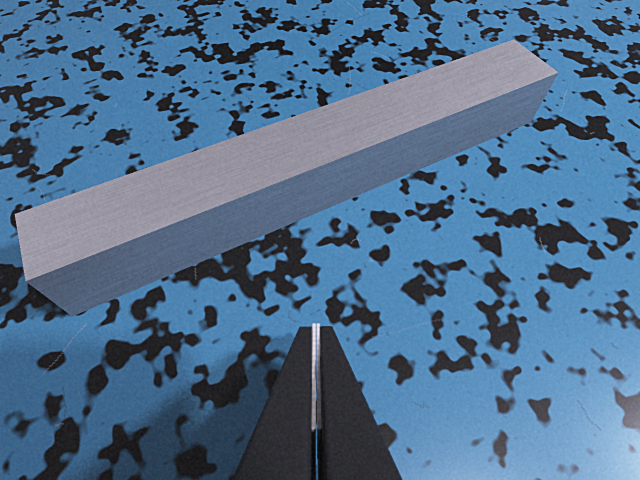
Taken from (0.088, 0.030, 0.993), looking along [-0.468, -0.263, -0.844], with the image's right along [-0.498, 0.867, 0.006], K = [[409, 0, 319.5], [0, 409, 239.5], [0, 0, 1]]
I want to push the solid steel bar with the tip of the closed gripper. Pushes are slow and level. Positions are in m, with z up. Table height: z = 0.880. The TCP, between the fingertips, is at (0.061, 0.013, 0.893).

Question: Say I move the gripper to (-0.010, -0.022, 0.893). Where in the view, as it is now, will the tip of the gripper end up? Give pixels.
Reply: (330, 125)

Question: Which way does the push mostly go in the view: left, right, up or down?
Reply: up

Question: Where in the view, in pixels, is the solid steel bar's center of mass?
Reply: (323, 159)

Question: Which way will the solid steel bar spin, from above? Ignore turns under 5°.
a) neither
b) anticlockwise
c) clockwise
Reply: a

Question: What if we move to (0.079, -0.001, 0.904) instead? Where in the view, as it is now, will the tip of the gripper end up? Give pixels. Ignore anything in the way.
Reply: (213, 371)
